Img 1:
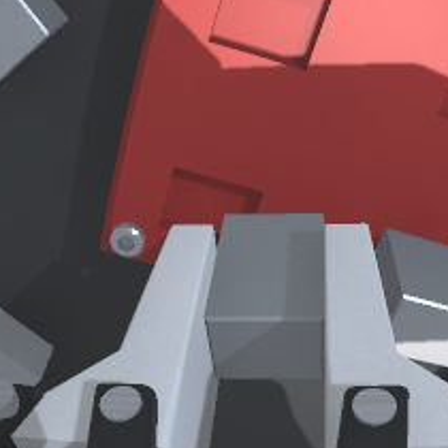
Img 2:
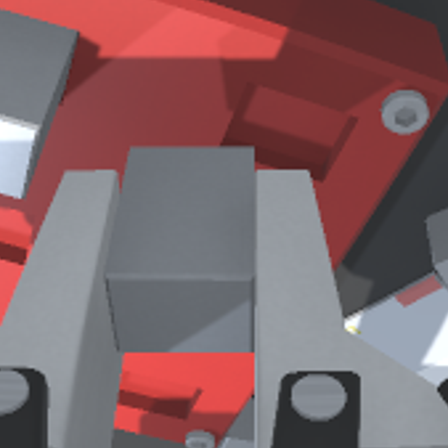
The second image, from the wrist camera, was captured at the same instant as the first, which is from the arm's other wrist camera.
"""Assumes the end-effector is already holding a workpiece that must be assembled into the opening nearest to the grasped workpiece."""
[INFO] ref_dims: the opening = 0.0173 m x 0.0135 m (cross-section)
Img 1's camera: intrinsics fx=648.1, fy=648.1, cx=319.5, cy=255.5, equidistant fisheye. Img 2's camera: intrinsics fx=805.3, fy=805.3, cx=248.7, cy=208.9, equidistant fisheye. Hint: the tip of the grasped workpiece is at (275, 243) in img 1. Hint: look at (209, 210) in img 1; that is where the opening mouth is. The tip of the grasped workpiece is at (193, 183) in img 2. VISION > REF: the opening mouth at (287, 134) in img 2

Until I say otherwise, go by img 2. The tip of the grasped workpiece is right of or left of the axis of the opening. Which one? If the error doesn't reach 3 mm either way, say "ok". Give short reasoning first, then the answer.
Tip at (193, 183), opening at (287, 134)
Gap along the axis ≈ 11.8 mm
Pushed straight in, it lands at (200, 130)
Its miss has a component of 86.5 px left
Scale that way ≈ 6.78 px/mm
Offset = 86.5 / 6.78 = 12.8 mm
Final answer: left
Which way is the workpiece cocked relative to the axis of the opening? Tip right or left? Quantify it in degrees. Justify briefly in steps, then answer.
Tip at (193, 183)
20 mm back along its center line: (184, 284)
If it were straight, that would be at (179, 295)
The difference has a component of 5.2 px right
At about 8.42 px/mm, that's 5.2 / 8.42 = 0.6 mm
Its rear end leans asin(0.6 / 20) = 2° that way, so its tip points left
Final answer: left, 2 degrees
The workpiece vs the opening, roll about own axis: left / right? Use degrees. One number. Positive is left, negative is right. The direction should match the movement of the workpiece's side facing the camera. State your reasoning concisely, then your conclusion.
Across its tip, its midline runs from (137, 184) to (250, 183)
Matched to the opening, that would run from (139, 168) to (247, 199)
So it's rolled about 20° left
Final answer: 20
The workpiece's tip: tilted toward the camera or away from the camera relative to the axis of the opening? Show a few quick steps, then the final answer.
Tip at (193, 183)
20 mm back along its center line: (184, 284)
If it were straight, that would be at (179, 295)
The difference has a component of 10.7 px toward the camera
At about 5.47 px/mm, that's 10.7 / 5.47 = 2.0 mm
Its rear end leans asin(2.0 / 20) = 6° that way, so its tip points away from the camera
Final answer: away
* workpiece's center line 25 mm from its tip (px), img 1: (266, 348)
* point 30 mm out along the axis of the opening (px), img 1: (188, 306)
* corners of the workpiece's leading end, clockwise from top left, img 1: (227, 215), (320, 214), (321, 269), (234, 269)
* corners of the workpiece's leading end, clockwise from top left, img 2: (134, 148), (250, 148), (250, 217), (141, 217)
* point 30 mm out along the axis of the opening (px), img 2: (286, 289)
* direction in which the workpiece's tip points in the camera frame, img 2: [0.00, -0.62, 0.79]
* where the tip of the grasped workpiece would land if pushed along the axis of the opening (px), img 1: (277, 210)
